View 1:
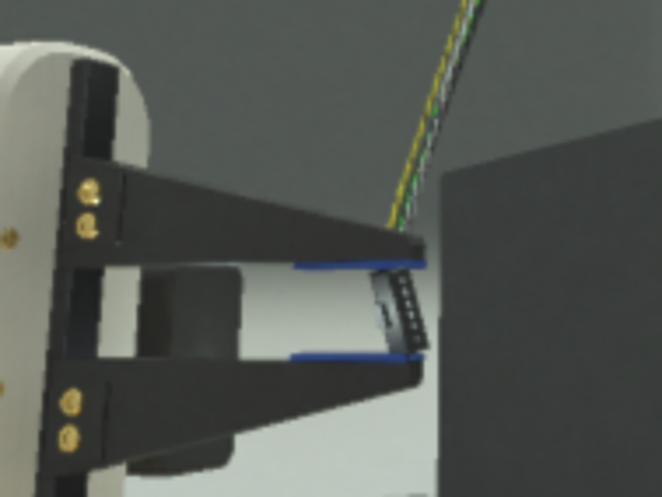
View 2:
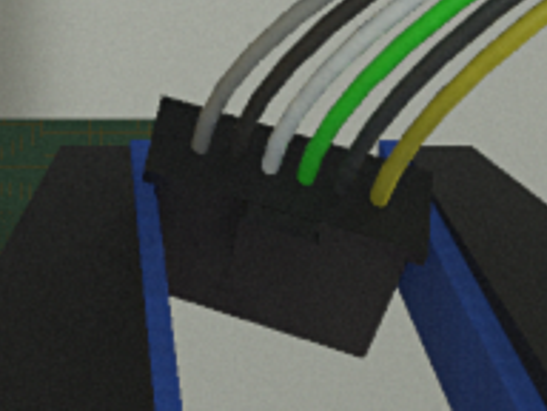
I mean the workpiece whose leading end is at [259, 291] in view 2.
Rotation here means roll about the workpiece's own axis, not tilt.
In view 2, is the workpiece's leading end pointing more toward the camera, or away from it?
away
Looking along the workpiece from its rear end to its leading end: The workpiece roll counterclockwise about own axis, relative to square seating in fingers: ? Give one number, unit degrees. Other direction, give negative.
-17
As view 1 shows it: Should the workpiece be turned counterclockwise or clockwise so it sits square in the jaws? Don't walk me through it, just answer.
clockwise
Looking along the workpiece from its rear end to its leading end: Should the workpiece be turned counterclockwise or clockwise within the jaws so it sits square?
counterclockwise
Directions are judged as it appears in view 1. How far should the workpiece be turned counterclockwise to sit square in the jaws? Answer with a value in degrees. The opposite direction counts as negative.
-17
